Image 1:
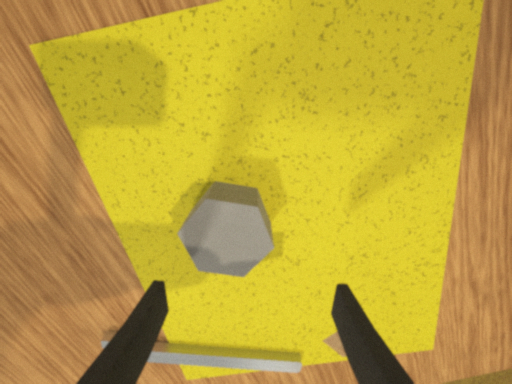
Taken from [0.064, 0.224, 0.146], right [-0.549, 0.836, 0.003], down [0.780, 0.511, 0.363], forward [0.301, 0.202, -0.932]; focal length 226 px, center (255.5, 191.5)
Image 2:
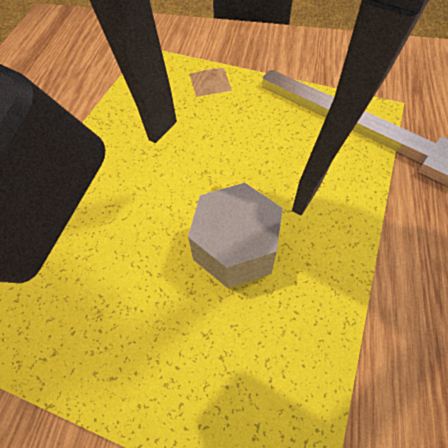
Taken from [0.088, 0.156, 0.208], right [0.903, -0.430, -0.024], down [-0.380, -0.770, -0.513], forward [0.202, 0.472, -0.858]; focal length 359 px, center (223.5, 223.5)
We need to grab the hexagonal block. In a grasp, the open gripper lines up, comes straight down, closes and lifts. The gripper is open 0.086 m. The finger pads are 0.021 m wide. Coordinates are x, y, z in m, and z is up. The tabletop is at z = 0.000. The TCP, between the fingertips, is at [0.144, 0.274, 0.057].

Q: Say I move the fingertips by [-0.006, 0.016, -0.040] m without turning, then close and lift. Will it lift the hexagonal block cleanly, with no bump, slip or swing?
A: No

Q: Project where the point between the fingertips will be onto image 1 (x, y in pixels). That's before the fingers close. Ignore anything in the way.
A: [276, 256]

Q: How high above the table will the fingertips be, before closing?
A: 0.017 m

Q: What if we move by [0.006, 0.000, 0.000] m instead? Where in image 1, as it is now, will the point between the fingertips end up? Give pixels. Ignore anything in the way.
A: [244, 305]
